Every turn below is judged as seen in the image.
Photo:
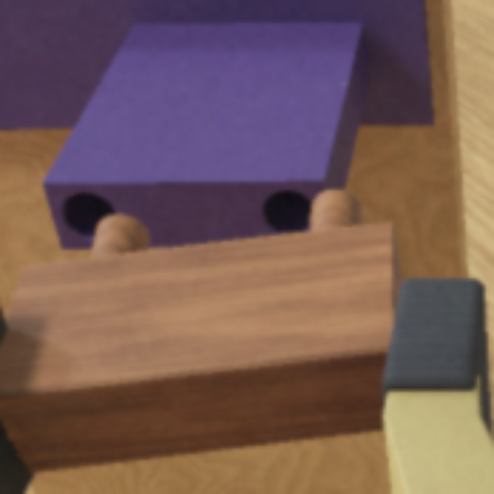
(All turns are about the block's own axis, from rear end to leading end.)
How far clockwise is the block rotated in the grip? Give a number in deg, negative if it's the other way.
-3.9

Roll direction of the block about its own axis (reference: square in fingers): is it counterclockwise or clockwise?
counterclockwise
